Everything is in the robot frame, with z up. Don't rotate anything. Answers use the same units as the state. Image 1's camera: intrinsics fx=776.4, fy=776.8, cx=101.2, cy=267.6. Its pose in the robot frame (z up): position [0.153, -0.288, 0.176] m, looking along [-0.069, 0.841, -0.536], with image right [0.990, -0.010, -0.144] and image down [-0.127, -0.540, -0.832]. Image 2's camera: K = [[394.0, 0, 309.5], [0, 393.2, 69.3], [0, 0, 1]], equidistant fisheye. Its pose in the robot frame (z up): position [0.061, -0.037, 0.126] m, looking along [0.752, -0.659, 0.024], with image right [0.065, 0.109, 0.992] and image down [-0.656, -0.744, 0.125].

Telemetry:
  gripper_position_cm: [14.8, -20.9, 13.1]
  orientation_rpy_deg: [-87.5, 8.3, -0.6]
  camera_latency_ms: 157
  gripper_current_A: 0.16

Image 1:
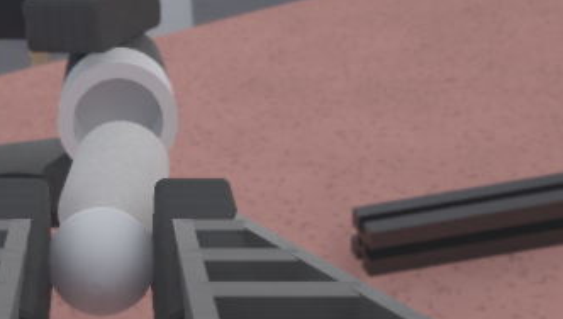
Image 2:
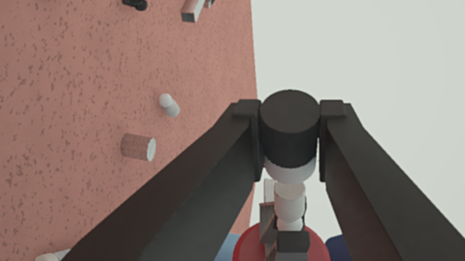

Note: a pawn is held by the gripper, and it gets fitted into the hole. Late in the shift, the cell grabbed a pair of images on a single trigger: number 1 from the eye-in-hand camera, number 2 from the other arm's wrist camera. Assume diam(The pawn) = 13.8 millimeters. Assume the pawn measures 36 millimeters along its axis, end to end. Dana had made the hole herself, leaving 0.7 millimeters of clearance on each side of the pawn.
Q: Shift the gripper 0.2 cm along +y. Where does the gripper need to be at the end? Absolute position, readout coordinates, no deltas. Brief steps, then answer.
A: Now at [14.8, -20.9, 13.1]
Move by [0.0, 0.2, 0.0]
x: 14.8 + 0.0 = 14.8
y: -20.9 + 0.2 = -20.7
z: 13.1 + 0.0 = 13.1
Final answer: [14.8, -20.7, 13.1]
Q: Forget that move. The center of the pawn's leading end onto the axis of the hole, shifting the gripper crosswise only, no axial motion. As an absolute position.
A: [14.8, -20.9, 13.1]
